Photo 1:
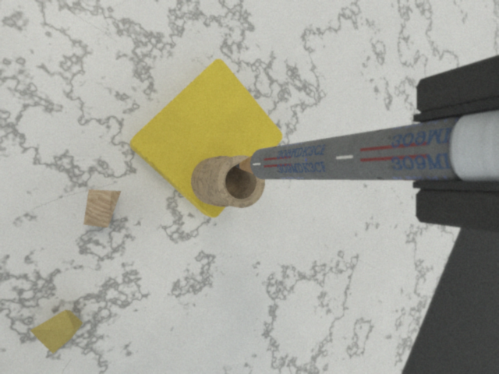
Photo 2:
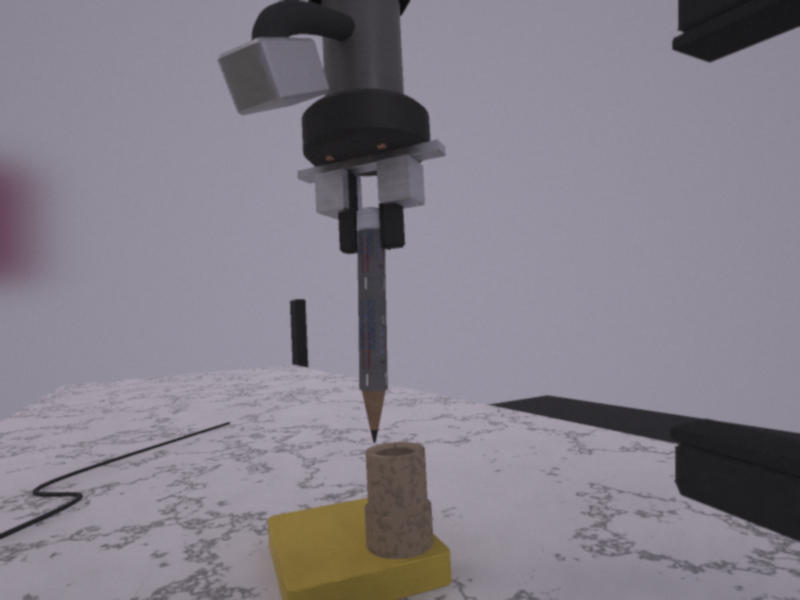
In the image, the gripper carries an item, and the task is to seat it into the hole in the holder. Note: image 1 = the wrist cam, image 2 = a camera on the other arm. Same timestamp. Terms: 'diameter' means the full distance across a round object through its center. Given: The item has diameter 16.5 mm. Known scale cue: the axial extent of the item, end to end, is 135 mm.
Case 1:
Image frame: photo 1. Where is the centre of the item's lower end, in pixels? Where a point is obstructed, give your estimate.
(236, 166)

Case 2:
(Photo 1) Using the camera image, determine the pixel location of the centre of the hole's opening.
(242, 181)

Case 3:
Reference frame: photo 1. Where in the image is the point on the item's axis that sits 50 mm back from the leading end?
(287, 162)

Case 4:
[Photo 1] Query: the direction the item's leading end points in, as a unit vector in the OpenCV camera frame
[-0.51, -0.03, 0.86]

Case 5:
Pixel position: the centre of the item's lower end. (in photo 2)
(374, 442)

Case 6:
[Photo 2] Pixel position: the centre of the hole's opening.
(395, 449)

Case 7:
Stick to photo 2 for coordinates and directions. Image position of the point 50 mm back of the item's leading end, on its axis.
(373, 353)

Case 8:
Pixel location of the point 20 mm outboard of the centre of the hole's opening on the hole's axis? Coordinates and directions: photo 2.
(393, 414)

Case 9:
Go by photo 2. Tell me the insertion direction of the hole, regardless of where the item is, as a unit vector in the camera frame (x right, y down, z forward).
[0.05, 1.00, -0.05]

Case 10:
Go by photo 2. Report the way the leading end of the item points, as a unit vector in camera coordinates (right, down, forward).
[0.02, 0.99, -0.10]

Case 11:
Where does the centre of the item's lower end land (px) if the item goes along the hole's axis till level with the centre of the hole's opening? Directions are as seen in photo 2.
(374, 451)

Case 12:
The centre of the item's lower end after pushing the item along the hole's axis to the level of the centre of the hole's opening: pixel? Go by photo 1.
(233, 166)

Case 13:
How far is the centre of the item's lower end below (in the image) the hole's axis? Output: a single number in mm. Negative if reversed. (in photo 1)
-10.0

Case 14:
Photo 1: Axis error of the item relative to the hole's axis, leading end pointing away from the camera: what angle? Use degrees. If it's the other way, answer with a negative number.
-3.5

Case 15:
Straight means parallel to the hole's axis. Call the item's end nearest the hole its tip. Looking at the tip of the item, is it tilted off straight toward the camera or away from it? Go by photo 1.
Toward

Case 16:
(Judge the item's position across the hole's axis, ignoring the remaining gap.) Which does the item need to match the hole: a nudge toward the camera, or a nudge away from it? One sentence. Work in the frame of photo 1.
It needs a nudge away from the camera.

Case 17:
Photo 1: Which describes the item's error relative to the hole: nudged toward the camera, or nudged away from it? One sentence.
It's nudged toward the camera.

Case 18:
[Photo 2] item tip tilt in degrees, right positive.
-1.8

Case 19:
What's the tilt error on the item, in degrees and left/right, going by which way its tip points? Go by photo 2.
1.8° left
